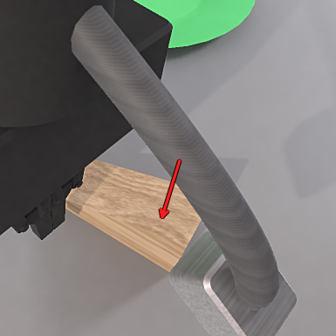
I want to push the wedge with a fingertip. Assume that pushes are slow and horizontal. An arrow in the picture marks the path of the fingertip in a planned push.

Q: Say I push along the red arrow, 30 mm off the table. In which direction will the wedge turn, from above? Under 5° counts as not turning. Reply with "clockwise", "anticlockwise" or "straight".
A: clockwise
